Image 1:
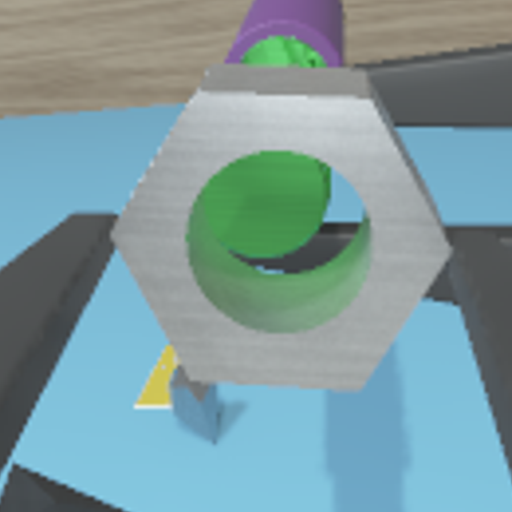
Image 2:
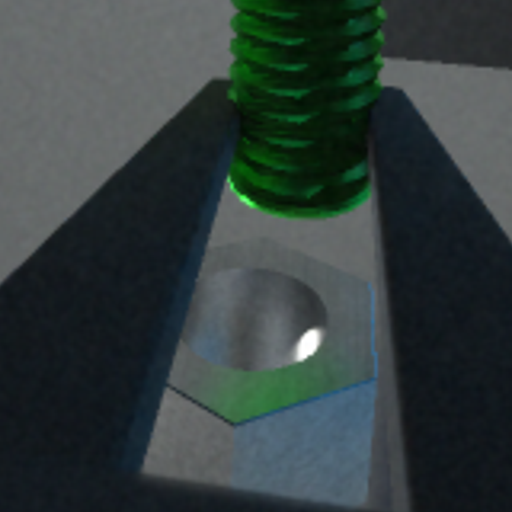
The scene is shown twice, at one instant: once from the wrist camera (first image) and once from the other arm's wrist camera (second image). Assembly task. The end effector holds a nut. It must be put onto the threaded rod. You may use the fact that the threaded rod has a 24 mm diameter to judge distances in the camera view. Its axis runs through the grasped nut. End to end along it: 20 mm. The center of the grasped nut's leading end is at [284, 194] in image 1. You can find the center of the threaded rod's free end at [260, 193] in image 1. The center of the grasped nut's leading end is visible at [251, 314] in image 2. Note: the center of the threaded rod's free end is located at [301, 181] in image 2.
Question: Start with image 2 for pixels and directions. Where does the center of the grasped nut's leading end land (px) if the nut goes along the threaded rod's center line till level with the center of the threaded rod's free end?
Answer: [254, 194]
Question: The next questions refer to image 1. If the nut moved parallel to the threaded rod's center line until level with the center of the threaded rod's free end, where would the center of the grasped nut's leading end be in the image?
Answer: [289, 153]
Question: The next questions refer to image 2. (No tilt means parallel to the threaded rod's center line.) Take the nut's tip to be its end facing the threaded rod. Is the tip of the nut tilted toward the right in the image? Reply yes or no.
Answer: yes
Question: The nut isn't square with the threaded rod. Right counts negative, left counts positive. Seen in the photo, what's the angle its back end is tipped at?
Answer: 1.6°
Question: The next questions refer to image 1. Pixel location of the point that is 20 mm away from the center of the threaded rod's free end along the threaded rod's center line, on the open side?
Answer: [251, 237]
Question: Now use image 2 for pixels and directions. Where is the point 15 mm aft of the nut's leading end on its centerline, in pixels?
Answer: [246, 399]
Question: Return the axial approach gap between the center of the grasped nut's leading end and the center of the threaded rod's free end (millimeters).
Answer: 21
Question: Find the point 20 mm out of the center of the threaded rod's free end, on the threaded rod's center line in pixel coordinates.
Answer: [297, 295]
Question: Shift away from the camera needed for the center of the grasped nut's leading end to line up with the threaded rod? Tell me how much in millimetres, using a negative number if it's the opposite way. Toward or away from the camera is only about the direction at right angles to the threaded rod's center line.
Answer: 4
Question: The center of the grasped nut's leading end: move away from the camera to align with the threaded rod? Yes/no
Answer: Yes
